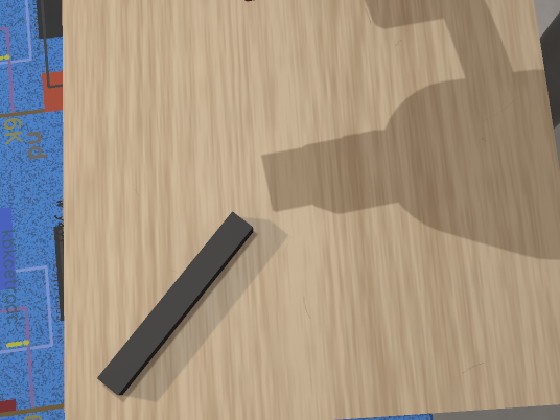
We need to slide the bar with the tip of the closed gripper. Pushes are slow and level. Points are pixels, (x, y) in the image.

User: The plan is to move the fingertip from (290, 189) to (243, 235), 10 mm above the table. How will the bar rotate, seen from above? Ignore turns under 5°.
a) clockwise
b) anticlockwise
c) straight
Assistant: c
